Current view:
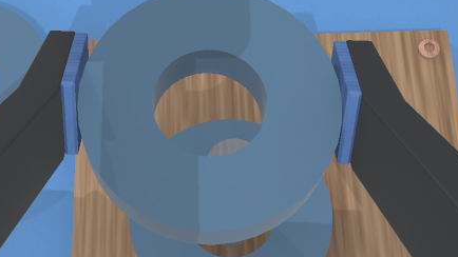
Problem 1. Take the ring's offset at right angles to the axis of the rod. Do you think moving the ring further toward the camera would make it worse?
No
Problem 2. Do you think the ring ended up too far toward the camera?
No
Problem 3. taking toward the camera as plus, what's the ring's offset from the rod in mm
-6.6 mm
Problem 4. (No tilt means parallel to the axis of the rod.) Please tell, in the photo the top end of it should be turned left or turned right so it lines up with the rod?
left
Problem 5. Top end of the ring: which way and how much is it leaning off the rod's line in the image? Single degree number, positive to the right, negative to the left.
2°
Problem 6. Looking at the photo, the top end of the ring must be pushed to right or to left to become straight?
left
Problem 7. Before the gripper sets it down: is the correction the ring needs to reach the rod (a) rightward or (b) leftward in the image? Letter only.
a
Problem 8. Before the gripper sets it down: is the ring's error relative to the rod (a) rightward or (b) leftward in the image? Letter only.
b
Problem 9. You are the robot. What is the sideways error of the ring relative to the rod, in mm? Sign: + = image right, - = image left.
-5.1 mm
